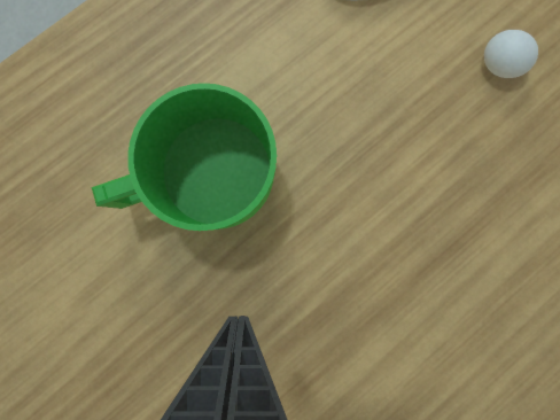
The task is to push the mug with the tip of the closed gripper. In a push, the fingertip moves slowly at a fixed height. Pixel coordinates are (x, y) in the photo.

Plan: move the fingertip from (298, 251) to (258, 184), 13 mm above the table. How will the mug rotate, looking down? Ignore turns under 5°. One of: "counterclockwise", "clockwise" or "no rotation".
counterclockwise
